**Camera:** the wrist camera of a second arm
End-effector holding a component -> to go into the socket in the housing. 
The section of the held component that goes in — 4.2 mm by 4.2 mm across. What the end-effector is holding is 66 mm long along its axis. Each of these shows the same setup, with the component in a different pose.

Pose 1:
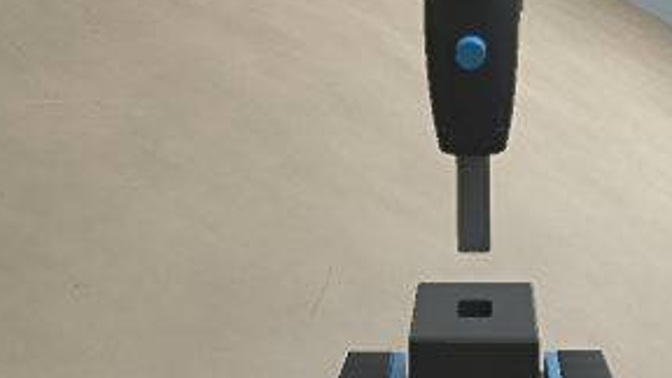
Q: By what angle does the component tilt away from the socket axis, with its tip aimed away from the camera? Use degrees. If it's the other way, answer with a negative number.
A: 0

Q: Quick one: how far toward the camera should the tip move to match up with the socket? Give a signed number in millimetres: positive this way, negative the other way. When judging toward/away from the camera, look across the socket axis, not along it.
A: 0.0
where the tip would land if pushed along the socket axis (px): (474, 308)

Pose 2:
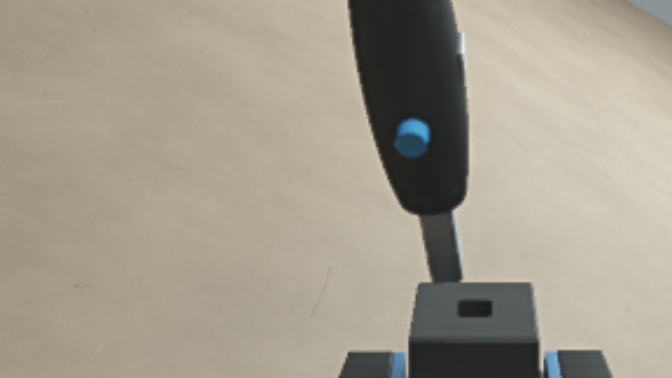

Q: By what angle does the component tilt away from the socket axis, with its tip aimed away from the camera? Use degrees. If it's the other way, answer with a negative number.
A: 19

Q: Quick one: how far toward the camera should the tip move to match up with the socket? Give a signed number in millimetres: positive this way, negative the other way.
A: 1.2
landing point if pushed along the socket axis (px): (448, 304)

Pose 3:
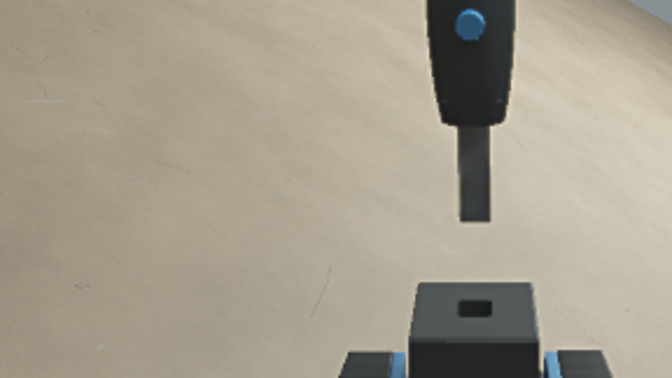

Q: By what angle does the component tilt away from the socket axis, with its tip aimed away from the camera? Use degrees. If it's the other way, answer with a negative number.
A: -3

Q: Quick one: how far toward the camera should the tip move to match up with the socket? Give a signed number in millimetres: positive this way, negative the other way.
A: 5.5
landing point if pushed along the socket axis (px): (476, 289)

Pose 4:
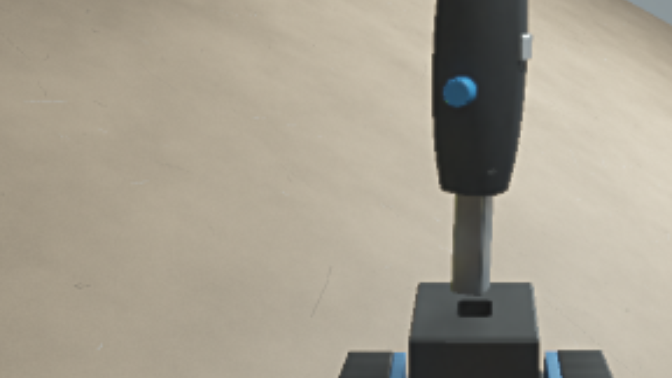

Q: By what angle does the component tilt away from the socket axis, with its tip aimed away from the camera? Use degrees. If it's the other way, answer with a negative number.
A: -8

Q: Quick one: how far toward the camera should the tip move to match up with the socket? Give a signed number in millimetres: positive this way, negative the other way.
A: 1.1
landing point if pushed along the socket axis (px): (470, 304)

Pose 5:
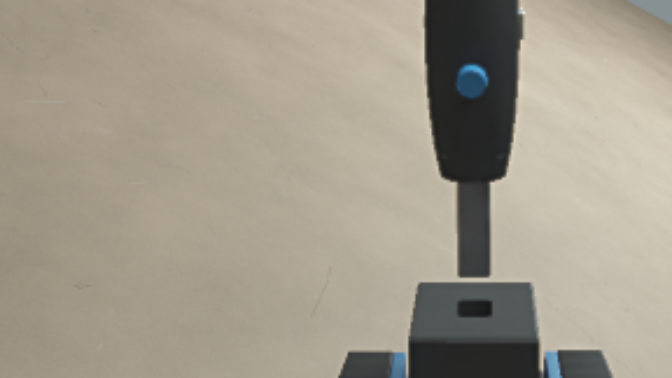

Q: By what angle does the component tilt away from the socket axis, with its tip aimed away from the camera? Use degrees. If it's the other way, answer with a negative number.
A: 0

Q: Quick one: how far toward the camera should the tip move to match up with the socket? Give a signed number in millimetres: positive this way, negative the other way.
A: 0.0
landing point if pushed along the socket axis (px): (474, 308)

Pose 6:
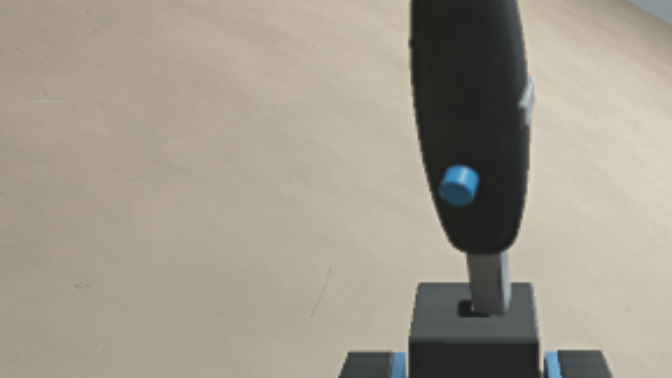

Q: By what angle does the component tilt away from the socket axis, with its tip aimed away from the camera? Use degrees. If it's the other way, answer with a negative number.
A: 24

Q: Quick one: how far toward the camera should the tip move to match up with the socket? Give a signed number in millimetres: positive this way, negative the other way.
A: -3.9
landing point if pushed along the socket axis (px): (491, 323)

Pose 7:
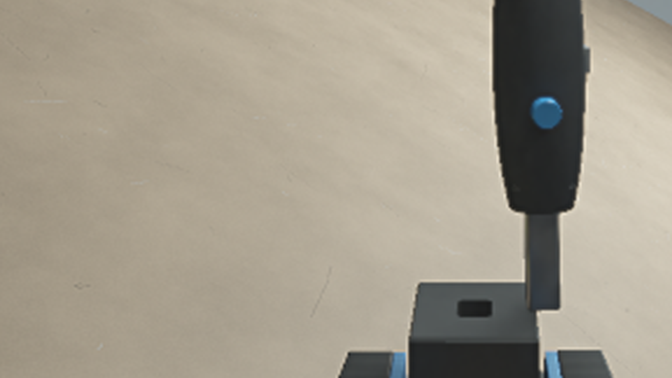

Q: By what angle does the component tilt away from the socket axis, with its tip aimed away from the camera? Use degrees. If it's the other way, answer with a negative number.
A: -5

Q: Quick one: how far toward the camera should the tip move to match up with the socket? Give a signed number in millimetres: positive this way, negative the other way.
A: 0.6
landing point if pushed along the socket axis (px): (542, 307)

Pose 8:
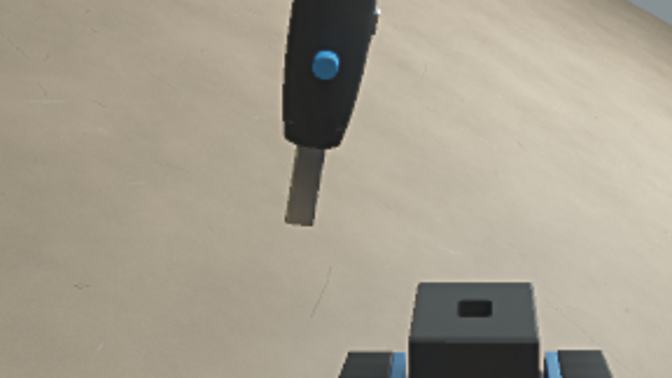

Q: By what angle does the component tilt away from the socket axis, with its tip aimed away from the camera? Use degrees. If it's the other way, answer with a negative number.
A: 5

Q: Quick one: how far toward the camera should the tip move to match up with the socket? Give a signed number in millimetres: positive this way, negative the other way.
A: 21.4
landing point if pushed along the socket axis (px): (301, 250)
